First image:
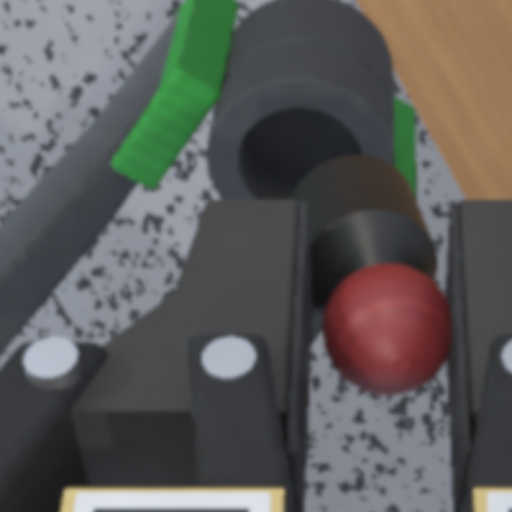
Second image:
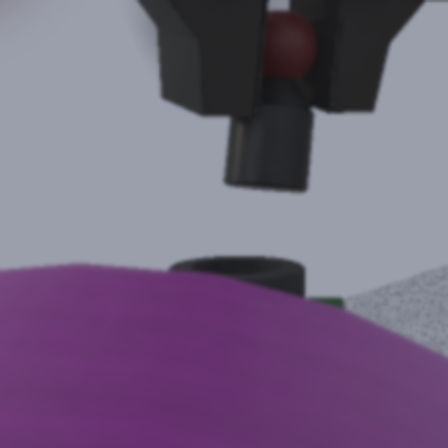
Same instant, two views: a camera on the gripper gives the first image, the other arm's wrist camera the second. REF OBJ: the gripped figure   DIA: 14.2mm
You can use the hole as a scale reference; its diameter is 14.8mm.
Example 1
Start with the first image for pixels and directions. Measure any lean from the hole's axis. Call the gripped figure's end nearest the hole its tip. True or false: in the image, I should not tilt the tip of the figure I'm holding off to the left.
True
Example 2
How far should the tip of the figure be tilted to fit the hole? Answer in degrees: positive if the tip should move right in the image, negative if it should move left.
+9°
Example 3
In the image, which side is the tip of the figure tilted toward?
Left
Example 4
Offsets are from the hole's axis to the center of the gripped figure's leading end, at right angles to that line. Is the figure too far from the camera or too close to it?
Too close to the camera, by 1.7 mm.
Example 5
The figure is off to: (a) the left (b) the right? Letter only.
b
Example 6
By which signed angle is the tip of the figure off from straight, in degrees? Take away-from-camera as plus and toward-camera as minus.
+6°
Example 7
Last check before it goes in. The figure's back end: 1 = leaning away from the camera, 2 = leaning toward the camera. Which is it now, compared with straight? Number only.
2
